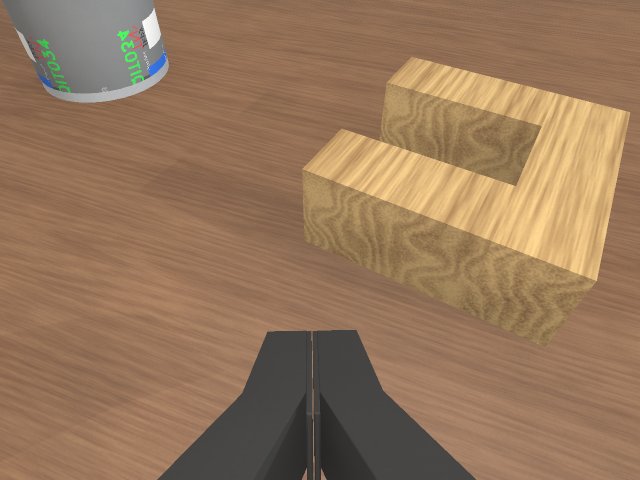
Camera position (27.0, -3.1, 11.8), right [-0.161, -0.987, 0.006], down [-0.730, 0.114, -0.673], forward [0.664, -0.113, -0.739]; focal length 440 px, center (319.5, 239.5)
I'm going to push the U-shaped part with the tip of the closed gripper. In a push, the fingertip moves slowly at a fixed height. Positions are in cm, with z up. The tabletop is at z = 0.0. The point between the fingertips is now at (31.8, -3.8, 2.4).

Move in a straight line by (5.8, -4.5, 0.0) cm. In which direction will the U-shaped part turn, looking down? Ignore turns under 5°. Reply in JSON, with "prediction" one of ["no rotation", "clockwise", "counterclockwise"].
{"prediction": "clockwise"}

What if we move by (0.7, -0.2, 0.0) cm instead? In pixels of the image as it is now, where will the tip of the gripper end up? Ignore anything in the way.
(316, 334)

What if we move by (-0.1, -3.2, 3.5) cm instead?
(486, 251)

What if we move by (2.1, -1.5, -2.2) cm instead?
(349, 323)
